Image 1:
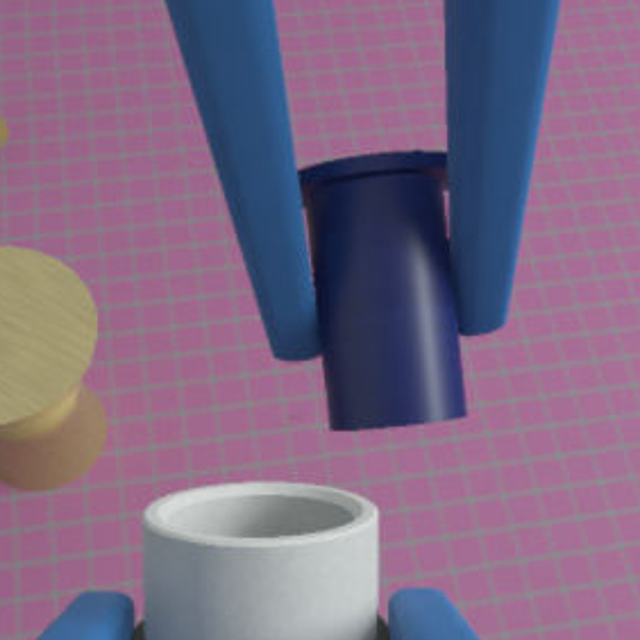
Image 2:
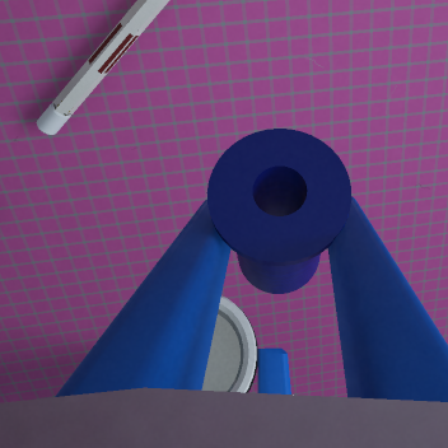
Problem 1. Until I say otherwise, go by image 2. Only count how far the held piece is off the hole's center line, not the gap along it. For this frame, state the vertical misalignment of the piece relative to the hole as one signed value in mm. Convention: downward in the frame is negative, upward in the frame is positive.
+20.5 mm

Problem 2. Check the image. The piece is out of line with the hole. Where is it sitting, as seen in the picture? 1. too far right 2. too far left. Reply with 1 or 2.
1

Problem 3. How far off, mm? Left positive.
-16.6 mm

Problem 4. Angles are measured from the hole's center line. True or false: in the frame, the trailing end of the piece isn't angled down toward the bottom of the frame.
True

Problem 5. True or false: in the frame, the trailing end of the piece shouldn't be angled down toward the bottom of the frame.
False

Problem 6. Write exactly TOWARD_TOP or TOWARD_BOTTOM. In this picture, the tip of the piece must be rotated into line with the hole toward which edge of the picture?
TOWARD_TOP

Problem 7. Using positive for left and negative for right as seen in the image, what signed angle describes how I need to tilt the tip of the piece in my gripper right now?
6.5°
